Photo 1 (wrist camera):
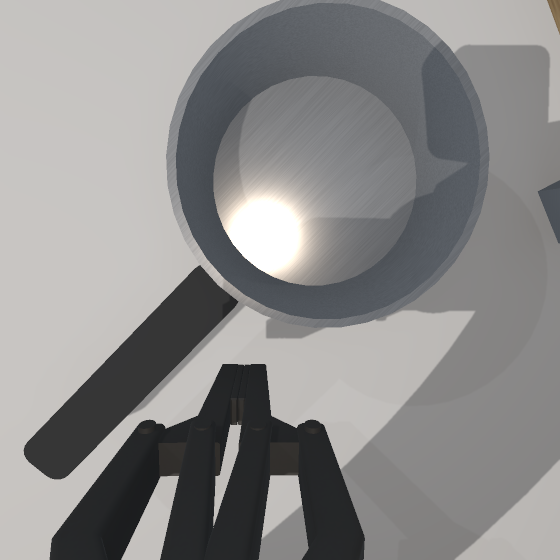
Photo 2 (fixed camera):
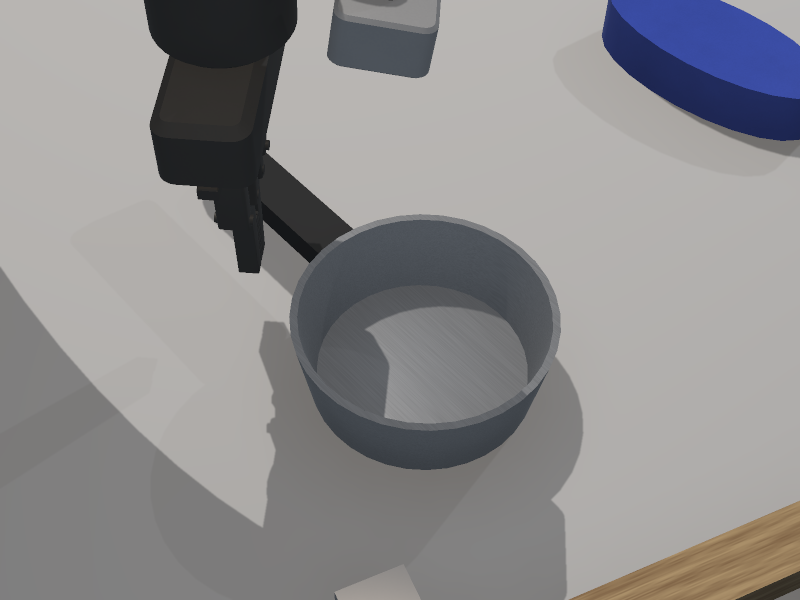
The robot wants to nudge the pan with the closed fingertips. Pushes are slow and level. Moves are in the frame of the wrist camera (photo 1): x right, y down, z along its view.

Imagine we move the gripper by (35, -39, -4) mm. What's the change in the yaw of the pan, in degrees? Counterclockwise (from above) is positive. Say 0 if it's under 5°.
17

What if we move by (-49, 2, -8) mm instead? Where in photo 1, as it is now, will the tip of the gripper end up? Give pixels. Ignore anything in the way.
(119, 384)

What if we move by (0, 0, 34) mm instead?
(250, 357)

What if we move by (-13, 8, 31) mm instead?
(225, 375)

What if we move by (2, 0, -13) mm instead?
(246, 384)

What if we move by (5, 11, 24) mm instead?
(258, 383)

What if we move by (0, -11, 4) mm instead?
(245, 347)

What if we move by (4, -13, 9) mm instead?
(254, 339)
